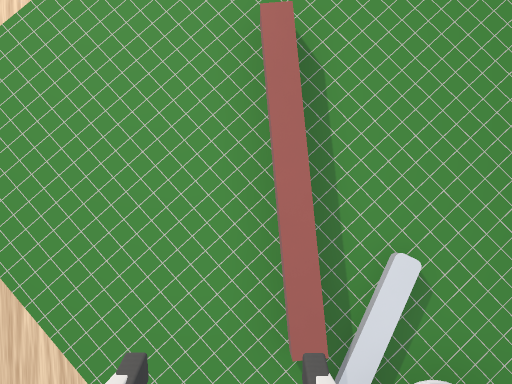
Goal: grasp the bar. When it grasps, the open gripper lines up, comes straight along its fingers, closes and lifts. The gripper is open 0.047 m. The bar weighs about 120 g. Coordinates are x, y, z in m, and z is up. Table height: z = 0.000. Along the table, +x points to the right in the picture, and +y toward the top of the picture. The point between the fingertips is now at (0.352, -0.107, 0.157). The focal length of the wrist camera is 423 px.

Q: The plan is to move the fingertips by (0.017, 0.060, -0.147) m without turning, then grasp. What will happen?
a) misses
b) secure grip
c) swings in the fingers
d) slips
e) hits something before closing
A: e
